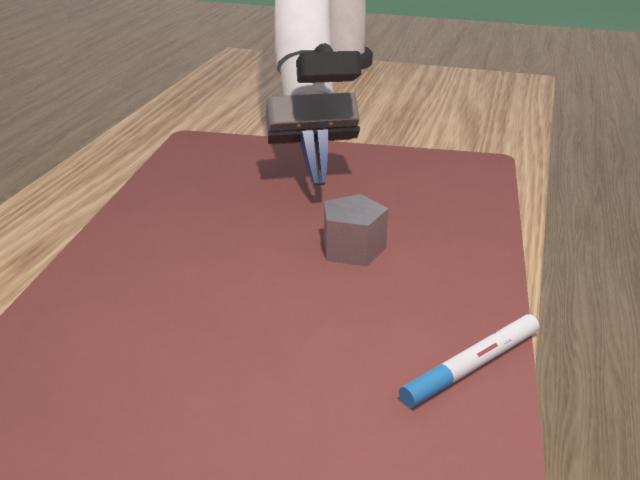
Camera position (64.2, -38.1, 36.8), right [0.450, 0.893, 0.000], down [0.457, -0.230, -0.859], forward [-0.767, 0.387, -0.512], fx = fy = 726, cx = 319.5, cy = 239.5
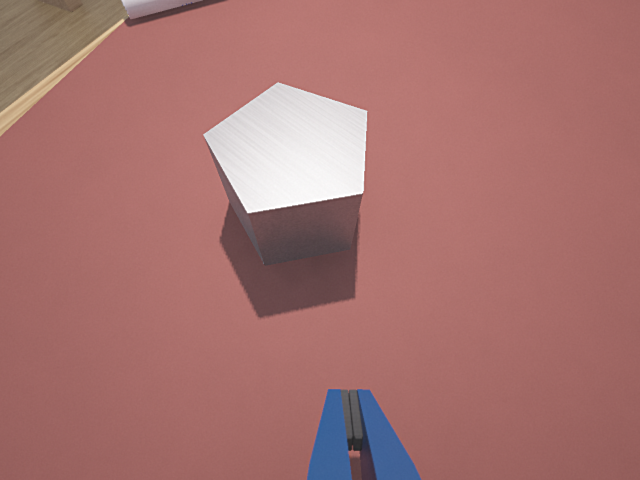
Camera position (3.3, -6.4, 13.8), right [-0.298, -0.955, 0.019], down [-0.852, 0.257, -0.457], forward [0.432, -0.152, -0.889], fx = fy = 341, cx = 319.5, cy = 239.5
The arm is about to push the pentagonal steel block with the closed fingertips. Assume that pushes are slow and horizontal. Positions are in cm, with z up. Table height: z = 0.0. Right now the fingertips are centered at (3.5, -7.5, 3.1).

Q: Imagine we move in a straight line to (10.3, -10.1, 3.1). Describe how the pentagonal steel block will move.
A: It slides, and turns counterclockwise by about 15° (seen from above).
